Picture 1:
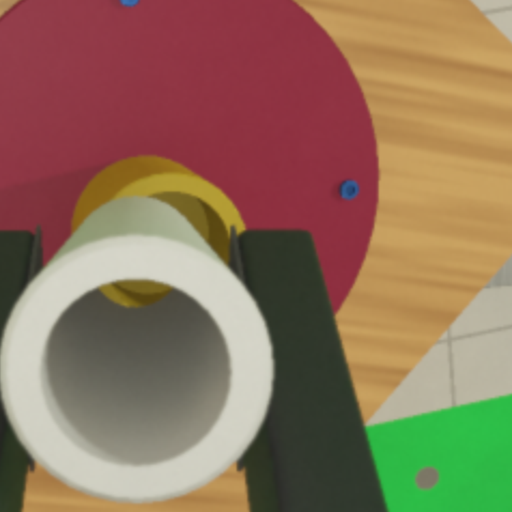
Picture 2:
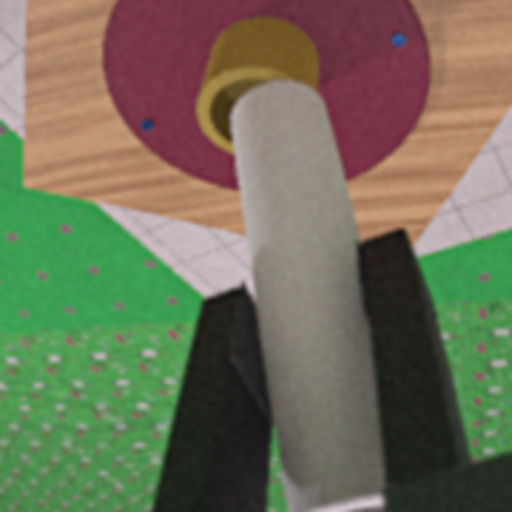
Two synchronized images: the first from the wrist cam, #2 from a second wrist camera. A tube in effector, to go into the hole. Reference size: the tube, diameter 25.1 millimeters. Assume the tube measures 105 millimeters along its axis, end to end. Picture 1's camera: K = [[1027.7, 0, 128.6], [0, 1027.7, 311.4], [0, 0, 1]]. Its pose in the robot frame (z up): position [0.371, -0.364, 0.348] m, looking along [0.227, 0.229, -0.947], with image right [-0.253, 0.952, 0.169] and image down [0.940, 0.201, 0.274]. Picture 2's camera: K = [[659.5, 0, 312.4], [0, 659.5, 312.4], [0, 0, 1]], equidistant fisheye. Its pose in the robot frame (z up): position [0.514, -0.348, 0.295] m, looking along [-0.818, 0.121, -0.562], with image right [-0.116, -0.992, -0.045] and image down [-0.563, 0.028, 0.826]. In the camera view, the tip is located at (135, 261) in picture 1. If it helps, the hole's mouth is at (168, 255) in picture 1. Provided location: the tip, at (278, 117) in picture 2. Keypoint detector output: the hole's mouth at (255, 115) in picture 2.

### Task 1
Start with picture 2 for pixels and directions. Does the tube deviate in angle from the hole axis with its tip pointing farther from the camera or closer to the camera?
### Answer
closer

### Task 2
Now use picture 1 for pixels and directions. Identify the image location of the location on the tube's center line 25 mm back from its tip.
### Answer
(135, 276)

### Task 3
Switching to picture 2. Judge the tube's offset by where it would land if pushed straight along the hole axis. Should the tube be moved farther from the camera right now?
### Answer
Yes

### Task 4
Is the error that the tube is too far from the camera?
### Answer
No

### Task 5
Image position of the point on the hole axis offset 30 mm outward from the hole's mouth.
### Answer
(242, 193)

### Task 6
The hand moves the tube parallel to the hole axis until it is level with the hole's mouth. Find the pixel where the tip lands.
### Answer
(279, 108)

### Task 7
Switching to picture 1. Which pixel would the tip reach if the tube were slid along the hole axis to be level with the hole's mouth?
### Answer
(132, 257)

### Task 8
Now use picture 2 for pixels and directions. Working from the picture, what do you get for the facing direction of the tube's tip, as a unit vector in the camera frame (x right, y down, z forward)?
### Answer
[-0.17, -0.85, 0.50]

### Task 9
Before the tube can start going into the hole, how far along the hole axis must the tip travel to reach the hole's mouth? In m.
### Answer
0.0040 m

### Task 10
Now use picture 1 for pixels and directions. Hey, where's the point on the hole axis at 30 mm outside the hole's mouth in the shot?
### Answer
(205, 294)

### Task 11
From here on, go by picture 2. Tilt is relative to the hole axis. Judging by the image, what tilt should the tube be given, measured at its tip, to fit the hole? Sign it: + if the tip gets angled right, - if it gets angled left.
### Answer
13°

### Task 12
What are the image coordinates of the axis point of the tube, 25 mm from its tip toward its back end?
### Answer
(292, 186)

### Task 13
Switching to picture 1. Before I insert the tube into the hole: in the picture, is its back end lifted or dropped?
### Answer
Lifted

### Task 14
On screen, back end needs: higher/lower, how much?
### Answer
Lower, 8°

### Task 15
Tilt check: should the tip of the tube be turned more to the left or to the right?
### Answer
left

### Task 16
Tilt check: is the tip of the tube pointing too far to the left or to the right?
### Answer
right
